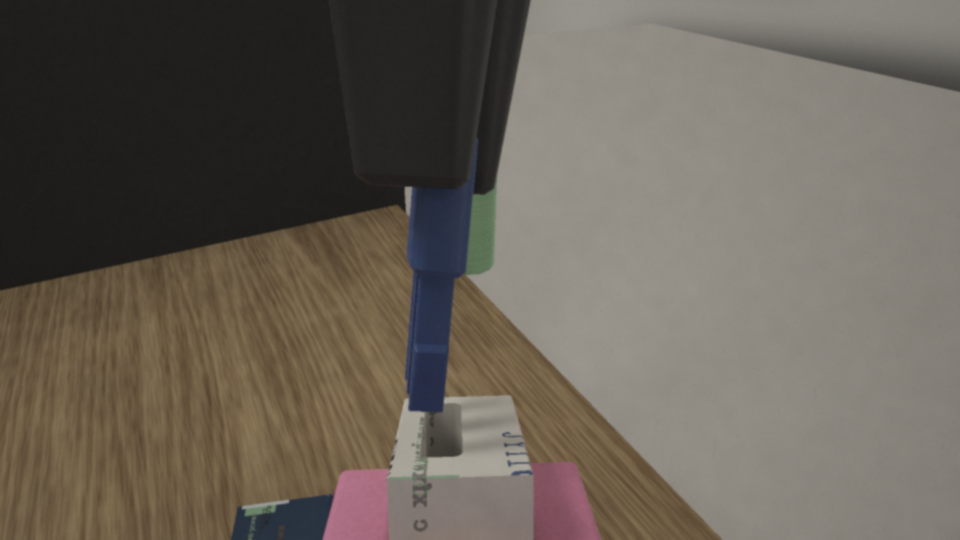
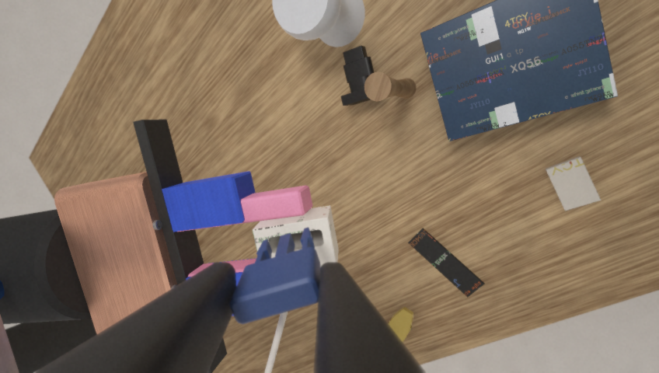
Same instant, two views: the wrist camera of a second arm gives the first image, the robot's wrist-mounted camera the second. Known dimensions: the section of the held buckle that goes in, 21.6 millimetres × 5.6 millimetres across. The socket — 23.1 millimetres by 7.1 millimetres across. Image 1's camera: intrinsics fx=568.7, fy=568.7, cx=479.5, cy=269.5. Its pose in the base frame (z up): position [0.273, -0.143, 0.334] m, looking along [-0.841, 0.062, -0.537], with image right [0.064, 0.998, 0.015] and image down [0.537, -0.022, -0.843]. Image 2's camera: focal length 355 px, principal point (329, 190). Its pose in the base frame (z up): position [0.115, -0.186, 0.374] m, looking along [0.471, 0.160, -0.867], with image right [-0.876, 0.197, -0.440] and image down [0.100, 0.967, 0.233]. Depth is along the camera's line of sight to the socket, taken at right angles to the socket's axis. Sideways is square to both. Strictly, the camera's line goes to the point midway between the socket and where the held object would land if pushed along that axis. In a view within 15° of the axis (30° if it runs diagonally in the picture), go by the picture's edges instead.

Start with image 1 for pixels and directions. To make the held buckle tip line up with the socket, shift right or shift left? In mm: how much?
3 mm right
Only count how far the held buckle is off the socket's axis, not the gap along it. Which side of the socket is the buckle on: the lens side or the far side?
the lens side
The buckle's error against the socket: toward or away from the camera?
Toward
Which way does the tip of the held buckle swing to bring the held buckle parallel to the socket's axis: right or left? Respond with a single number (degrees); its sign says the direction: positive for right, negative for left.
6
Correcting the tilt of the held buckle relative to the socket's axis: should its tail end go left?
yes
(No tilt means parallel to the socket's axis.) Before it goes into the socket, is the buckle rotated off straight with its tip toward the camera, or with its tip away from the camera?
It's rotated with its tip toward the camera.
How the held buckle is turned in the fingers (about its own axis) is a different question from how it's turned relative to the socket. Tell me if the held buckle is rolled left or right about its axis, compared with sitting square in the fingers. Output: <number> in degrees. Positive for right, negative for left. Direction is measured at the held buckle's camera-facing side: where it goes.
17
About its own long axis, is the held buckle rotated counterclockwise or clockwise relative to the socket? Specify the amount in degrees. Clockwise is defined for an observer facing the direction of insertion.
7° counterclockwise
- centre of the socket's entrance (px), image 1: (442, 427)
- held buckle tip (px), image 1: (422, 393)
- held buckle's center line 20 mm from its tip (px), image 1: (431, 281)
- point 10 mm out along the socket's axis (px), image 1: (441, 374)
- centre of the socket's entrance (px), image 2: (296, 241)
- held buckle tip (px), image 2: (287, 240)
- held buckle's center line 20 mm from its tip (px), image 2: (283, 263)
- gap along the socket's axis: 7 mm
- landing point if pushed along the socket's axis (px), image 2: (290, 234)
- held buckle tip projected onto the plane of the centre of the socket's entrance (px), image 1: (423, 432)
